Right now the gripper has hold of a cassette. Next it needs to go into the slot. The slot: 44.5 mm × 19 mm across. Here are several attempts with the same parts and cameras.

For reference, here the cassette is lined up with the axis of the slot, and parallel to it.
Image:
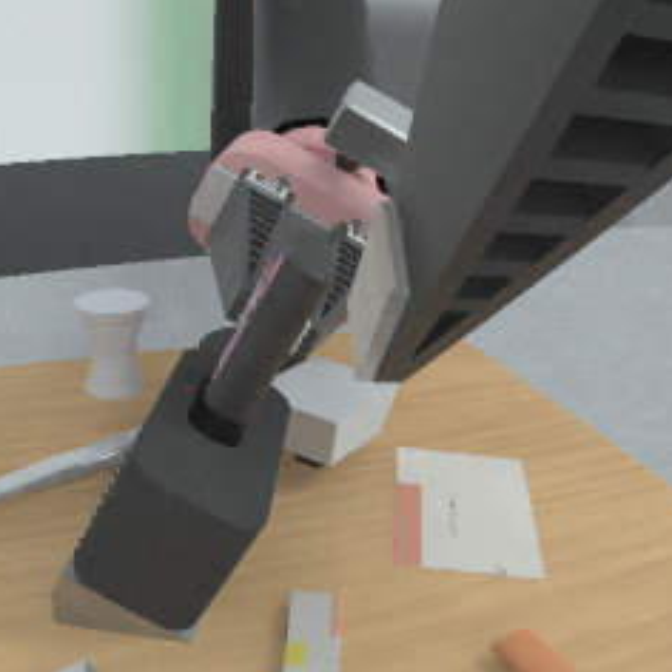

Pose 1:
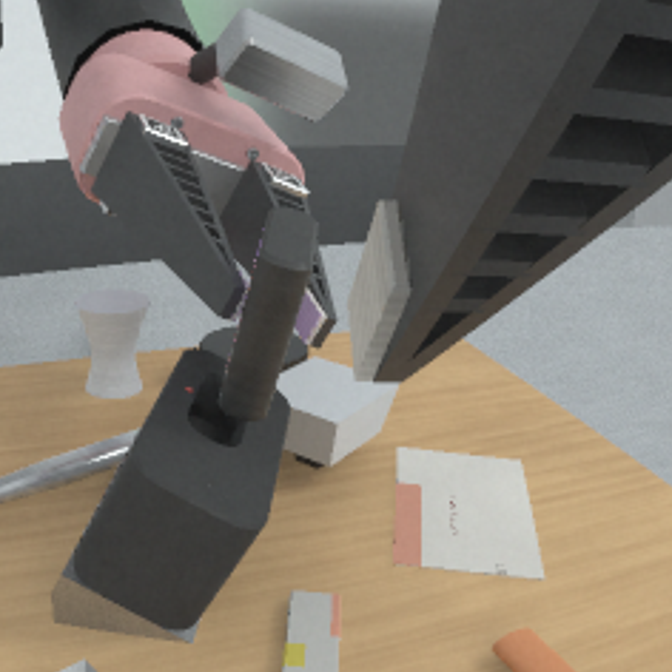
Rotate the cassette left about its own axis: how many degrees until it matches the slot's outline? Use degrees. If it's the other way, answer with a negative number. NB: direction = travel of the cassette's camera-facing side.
4
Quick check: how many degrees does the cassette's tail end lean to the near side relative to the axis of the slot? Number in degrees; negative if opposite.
9
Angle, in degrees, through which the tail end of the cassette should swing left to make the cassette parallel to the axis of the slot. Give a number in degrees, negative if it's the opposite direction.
-12
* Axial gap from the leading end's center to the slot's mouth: 12.2 mm

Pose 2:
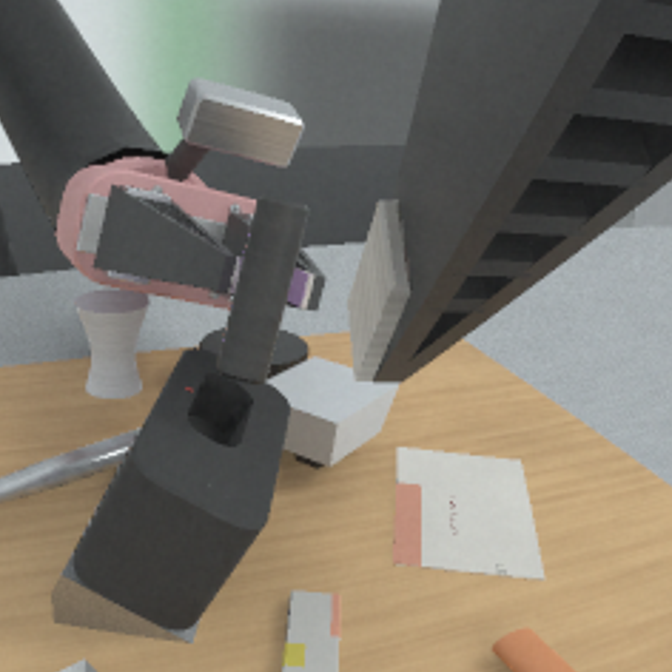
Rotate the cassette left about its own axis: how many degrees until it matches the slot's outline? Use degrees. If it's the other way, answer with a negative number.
2
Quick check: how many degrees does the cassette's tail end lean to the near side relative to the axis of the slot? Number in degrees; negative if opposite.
-13
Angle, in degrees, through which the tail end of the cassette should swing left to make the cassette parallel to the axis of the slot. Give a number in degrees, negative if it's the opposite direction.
-16
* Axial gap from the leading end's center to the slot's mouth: 16.5 mm

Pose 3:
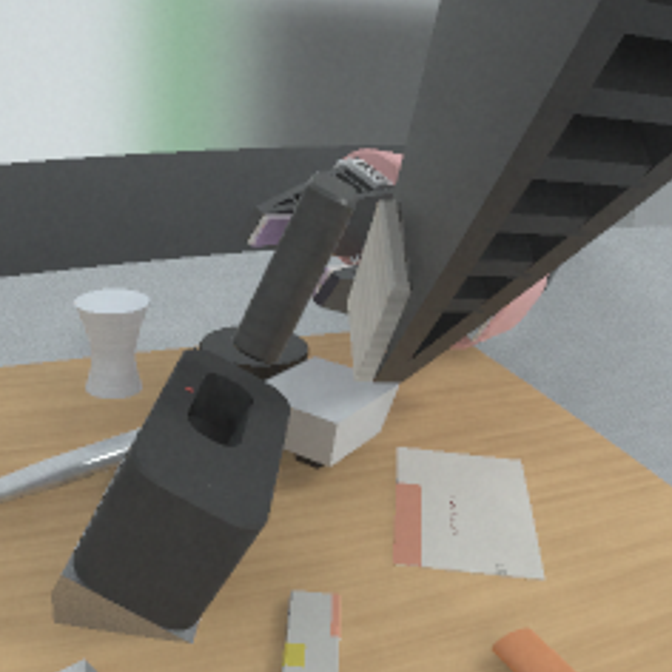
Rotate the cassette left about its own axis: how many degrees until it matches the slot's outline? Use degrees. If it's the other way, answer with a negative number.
-3
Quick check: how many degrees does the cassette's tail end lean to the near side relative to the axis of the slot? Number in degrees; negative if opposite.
-4
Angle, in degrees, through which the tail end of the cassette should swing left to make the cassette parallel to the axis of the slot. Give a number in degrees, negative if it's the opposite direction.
-4
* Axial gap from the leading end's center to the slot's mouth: 26.0 mm

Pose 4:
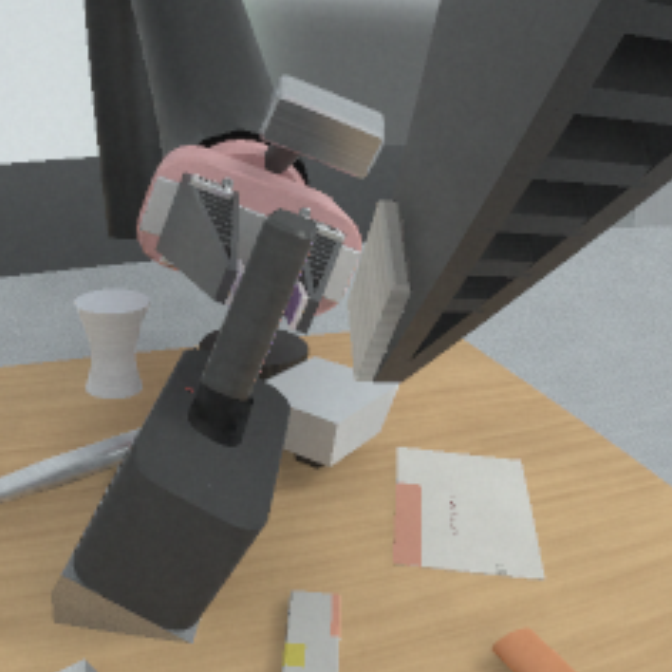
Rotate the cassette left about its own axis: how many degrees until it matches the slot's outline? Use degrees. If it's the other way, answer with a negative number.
-3
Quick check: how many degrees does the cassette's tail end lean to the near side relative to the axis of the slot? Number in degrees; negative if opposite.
-7
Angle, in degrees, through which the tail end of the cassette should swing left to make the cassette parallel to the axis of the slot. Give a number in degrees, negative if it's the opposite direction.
-8
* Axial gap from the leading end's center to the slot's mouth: 11.3 mm

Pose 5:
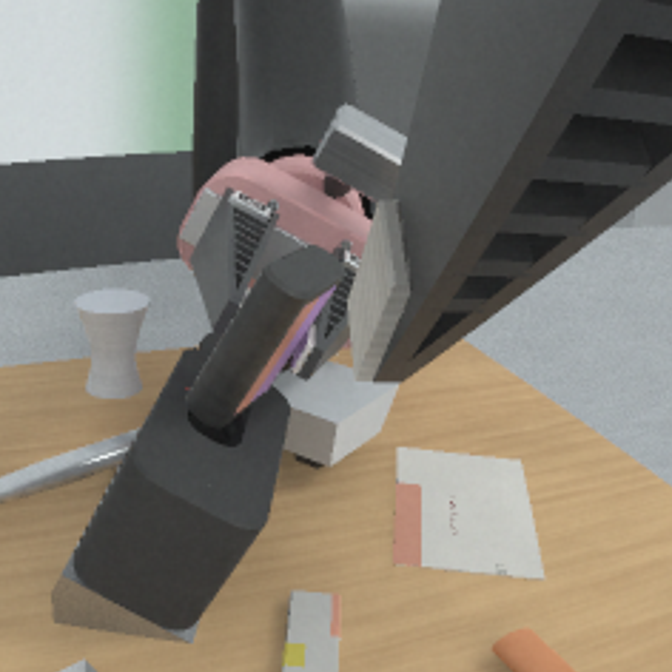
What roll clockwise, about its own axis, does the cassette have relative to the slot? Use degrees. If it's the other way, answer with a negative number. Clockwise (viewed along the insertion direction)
17
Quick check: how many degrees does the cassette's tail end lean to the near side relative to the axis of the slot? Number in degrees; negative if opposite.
7
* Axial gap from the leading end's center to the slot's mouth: 3.5 mm
